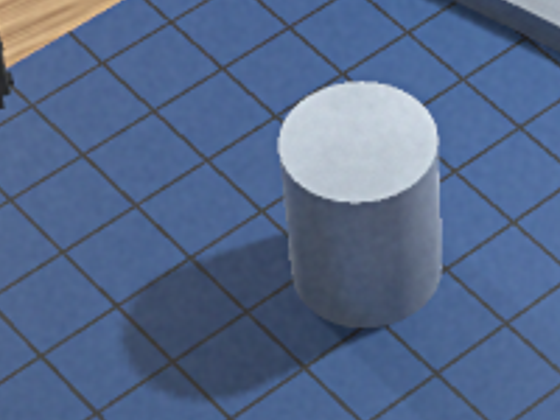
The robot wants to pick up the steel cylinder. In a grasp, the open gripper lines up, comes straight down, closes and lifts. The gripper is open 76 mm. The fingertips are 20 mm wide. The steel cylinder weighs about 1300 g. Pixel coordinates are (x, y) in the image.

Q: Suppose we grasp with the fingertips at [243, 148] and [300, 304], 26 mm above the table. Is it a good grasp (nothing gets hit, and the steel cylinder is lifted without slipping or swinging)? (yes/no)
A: no
